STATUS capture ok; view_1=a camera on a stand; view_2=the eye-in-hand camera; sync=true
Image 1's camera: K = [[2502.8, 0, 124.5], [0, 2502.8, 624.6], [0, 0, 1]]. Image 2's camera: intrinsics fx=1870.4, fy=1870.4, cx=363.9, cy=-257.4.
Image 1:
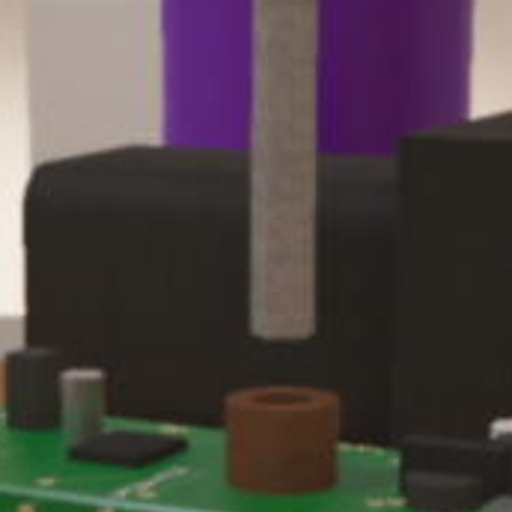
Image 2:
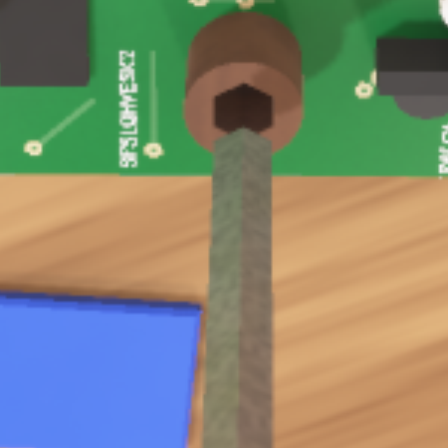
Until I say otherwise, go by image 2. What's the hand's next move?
It's lined up and straight, so slide it straight in.
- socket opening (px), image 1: (281, 398)
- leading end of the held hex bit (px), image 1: (282, 336)
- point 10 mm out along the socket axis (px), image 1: (282, 278)
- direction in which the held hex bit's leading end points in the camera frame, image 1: [0.01, 0.96, 0.29]
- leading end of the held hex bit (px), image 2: (242, 151)
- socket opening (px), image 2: (243, 111)
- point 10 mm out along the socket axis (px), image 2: (241, 192)
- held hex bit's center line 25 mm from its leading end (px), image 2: (238, 393)
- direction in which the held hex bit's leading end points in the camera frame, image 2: [-0.05, -0.43, 0.90]
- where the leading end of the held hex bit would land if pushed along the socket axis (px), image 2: (243, 111)
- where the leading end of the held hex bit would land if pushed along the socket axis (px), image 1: (282, 398)
